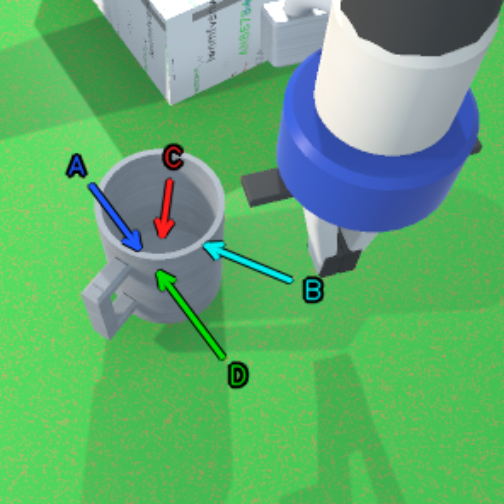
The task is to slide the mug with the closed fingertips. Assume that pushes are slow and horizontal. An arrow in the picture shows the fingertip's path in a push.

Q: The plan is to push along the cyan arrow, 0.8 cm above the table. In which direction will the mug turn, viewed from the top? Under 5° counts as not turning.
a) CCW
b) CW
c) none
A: a
